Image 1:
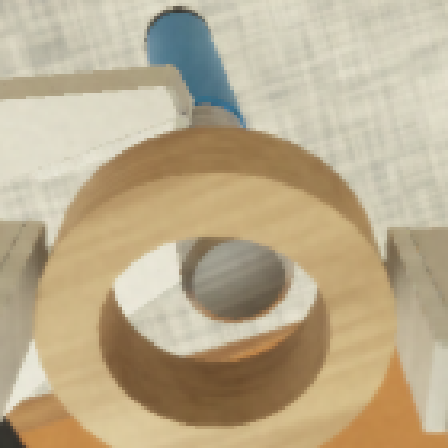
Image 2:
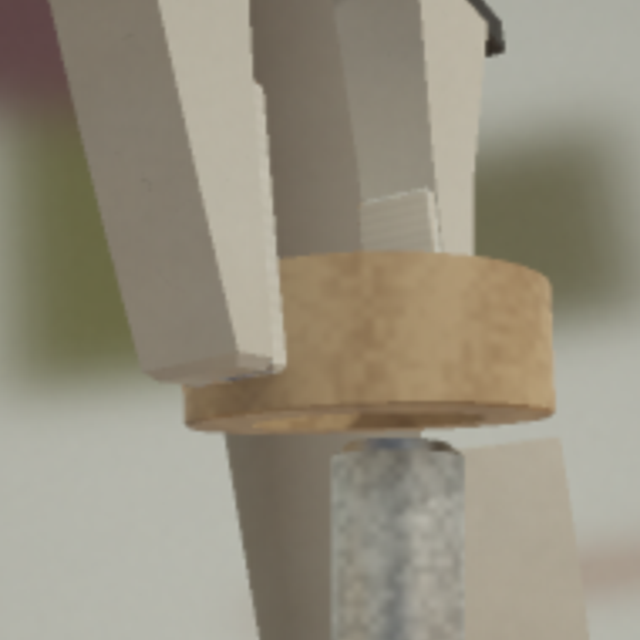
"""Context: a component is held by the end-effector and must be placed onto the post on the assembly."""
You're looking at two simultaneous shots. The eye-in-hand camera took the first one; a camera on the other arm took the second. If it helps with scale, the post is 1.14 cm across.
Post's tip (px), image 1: (239, 280)
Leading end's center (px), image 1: (215, 276)
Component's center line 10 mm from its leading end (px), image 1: (214, 332)
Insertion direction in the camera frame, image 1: [-0.07, -0.19, 0.98]
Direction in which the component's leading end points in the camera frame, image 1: [0.03, -0.20, 0.98]
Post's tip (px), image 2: (398, 445)
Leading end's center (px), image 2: (369, 422)
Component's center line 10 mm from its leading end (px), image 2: (365, 305)
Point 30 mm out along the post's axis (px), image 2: (397, 128)
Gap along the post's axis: 0.002 m
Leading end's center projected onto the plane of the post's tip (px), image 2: (369, 442)
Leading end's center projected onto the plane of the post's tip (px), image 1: (213, 267)

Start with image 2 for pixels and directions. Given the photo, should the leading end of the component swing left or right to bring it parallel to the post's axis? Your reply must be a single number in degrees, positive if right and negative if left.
-2

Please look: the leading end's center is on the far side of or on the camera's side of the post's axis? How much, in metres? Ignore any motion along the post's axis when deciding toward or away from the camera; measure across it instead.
Camera's side, 0.002 m

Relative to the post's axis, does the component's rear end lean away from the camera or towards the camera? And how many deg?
Towards, 6°

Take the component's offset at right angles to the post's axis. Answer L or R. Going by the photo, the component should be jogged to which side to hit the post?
R

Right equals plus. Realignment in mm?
2 mm
